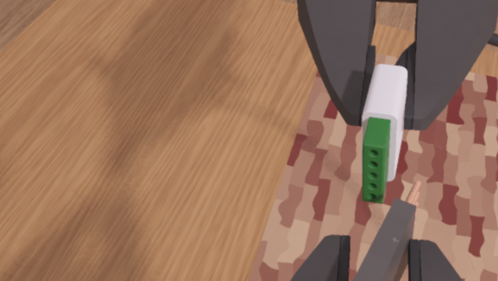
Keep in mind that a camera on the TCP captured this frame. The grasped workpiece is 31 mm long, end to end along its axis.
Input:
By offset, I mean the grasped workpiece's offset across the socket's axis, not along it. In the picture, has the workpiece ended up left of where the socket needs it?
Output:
No
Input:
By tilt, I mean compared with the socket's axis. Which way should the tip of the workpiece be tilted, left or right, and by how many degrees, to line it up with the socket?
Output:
Left, 14 degrees
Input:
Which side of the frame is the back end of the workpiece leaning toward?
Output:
Left
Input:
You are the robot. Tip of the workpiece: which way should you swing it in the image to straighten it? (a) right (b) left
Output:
b
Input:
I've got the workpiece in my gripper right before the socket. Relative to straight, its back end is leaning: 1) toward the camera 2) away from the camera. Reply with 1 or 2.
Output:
2
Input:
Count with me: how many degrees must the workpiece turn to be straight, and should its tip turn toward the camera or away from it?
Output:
2 degrees, away from the camera.
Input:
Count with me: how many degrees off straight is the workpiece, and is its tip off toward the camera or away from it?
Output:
2 degrees, toward the camera.
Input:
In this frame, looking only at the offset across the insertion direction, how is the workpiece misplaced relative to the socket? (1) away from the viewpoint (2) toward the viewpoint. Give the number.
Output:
1
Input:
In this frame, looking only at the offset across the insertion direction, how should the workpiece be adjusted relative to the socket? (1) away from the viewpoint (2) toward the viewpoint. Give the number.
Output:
2
